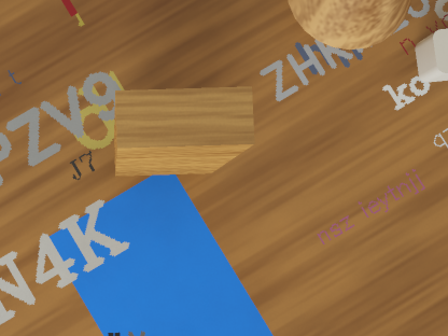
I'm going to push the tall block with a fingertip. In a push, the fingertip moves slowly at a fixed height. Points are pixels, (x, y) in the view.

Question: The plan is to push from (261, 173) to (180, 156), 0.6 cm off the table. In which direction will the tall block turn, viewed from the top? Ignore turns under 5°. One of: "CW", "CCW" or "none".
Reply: none

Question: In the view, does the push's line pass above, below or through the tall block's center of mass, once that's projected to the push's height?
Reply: Through it

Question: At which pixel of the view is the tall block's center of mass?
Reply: (171, 139)

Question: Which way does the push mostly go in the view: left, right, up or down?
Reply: left
